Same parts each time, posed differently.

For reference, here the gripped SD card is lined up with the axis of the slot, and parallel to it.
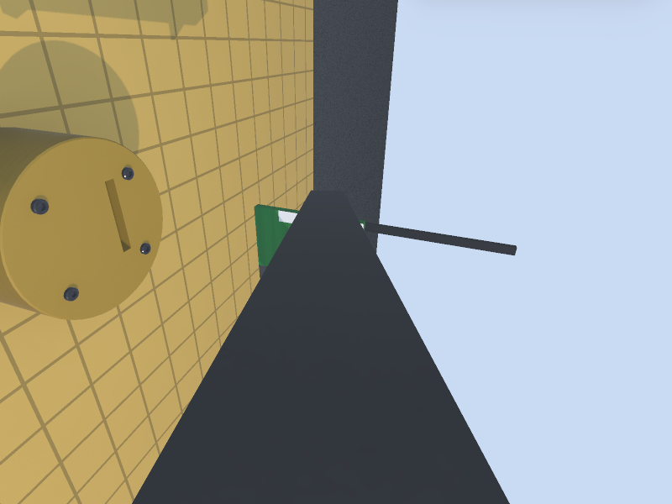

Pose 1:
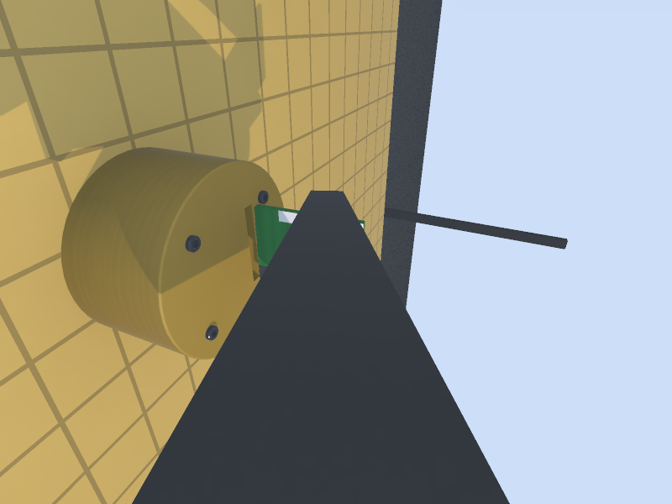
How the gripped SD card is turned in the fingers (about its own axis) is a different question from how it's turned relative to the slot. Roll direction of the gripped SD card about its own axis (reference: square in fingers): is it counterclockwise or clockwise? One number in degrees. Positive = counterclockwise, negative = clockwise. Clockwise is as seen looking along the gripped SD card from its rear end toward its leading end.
0.0
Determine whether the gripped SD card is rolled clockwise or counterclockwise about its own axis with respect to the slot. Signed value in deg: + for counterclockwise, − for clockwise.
-2.3
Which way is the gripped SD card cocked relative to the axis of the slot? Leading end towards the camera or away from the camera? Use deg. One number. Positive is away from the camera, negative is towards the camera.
-4.3
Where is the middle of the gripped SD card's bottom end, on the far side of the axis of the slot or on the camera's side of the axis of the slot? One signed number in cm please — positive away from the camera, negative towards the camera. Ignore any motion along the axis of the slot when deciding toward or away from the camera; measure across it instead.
-0.18
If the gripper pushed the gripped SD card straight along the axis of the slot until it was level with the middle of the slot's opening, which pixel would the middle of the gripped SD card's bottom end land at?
[250, 240]
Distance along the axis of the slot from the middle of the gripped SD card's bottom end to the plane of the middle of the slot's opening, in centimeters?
0.29 cm

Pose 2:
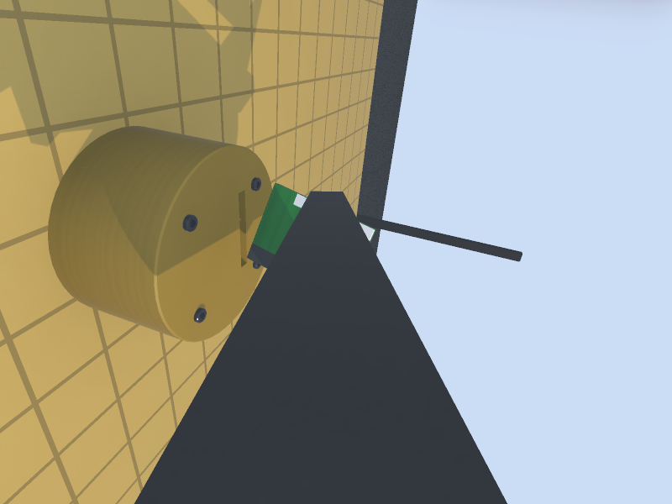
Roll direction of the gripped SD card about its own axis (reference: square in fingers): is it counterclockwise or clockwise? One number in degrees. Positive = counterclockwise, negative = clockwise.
-21.4
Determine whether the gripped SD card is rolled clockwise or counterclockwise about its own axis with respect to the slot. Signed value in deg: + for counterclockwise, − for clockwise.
-20.6
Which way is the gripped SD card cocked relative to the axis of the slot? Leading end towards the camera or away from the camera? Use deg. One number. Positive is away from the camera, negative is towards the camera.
-1.7
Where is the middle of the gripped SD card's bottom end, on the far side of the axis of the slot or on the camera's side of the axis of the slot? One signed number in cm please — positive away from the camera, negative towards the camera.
-0.32
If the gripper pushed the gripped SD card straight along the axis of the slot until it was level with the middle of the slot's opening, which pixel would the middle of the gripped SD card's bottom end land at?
[241, 215]
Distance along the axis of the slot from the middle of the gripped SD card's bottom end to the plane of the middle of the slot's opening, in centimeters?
0.70 cm

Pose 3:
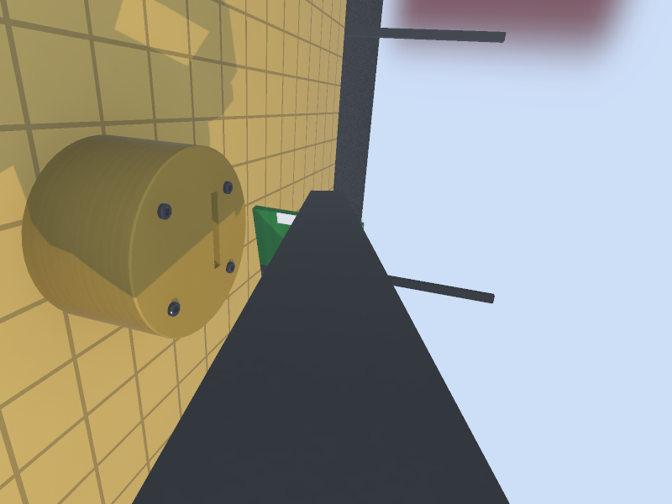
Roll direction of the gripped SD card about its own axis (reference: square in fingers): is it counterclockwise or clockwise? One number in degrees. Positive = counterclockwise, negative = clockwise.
5.5
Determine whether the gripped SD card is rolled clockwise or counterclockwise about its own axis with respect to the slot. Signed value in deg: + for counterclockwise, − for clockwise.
12.8
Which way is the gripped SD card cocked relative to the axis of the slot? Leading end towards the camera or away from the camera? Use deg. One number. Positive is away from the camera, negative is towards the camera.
2.5
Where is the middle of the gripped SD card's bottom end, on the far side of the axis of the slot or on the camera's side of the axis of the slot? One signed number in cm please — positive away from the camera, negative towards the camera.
-0.48
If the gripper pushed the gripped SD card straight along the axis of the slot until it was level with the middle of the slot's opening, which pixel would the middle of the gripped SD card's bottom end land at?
[207, 233]
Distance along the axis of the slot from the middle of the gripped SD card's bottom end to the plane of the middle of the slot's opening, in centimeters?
1.73 cm

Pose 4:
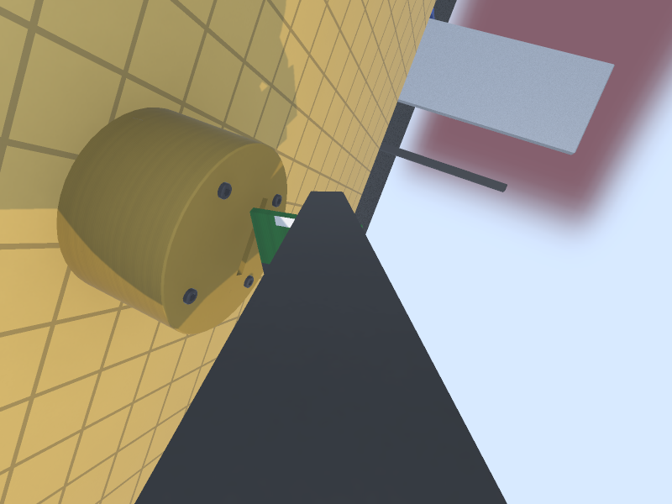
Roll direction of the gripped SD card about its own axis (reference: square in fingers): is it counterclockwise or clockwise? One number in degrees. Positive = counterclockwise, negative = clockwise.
12.8
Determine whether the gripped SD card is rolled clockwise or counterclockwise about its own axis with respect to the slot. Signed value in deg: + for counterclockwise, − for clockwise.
37.3
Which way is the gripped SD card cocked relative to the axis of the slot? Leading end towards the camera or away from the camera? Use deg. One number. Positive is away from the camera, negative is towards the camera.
3.2
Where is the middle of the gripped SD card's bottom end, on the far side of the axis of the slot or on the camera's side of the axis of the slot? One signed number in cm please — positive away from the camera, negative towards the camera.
-0.29
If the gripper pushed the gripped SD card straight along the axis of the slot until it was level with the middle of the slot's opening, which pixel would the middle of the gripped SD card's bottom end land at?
[247, 237]
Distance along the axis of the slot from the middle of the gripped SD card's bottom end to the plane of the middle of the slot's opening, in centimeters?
0.39 cm

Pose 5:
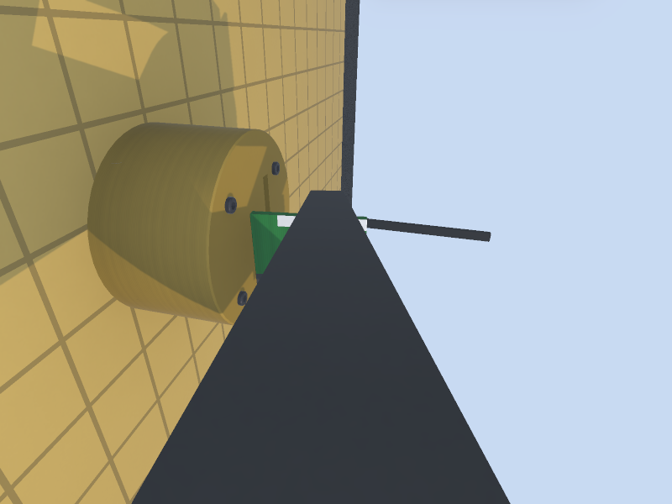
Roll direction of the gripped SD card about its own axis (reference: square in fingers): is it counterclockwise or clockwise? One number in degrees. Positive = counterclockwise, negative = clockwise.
-0.1
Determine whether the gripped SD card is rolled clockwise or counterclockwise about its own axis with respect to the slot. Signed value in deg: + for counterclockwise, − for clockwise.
-0.7
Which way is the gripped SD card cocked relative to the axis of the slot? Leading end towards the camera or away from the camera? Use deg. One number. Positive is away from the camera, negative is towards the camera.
-6.1
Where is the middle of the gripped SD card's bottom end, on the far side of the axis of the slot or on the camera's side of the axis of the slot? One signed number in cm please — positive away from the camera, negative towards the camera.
-1.09
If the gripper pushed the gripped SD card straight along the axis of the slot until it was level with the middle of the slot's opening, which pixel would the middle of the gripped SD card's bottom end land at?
[250, 250]
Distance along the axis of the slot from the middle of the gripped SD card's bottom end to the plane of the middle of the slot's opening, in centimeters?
0.14 cm

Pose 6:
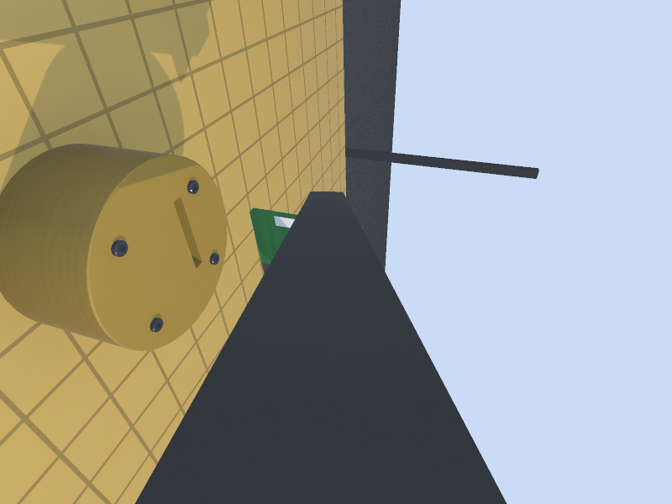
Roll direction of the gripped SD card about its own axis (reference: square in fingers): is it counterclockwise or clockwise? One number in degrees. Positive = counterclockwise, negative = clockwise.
13.2
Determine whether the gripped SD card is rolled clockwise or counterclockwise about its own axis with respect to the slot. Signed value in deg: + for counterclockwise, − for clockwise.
2.5
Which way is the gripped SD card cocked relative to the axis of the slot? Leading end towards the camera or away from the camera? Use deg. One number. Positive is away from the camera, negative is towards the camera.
0.0
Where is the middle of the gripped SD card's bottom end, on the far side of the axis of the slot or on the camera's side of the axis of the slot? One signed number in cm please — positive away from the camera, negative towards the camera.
0.15
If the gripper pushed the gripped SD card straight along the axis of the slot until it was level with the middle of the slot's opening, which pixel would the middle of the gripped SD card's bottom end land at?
[192, 230]
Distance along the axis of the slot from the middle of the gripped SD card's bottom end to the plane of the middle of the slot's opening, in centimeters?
2.31 cm

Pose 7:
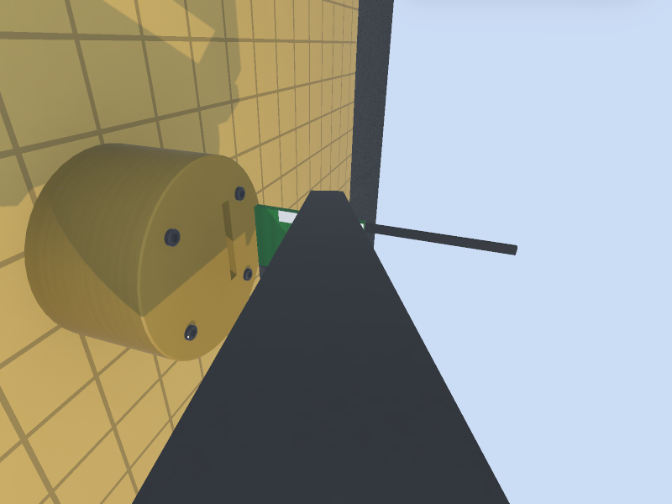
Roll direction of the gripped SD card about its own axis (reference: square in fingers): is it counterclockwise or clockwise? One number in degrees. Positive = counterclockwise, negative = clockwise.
0.0
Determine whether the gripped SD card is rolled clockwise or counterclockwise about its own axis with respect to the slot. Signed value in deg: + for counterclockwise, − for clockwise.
0.0
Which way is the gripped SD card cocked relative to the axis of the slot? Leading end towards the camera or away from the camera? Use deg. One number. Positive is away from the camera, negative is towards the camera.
0.9
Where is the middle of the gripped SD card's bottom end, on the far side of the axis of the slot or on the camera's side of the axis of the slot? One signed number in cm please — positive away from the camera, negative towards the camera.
0.20
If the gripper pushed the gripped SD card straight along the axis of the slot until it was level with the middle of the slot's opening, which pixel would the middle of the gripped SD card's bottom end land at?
[233, 238]
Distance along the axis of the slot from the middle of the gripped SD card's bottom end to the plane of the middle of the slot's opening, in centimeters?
0.82 cm
